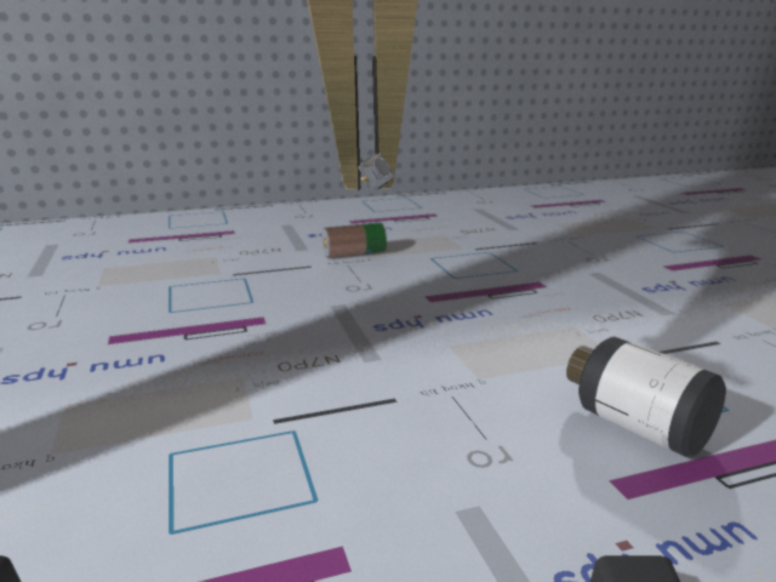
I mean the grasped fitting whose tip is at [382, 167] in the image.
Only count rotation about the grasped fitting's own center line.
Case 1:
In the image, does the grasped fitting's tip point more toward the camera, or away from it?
Toward
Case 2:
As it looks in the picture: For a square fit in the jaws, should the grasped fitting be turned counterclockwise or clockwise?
Clockwise
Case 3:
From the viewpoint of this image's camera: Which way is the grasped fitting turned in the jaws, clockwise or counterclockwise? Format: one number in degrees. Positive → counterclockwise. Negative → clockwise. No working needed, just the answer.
31.7
